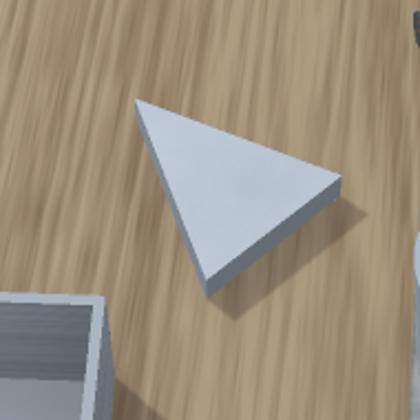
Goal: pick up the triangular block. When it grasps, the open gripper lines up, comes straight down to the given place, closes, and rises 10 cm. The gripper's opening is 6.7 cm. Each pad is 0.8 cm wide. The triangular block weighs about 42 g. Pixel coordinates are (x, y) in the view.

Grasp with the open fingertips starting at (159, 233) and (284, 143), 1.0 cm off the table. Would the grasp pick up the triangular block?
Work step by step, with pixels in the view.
Way in: clear.
The fingers overlap it by 0.4 cm from their tips.
Width at the pads: 5.0 cm
Once gripped, the pads press on it about 25° from head-on.
Weight: about 42 g
Center of mass: (226, 192), 0.1 cm horizontally from the middle of where it's gripped
The pads can hold that.
Answer: Yes
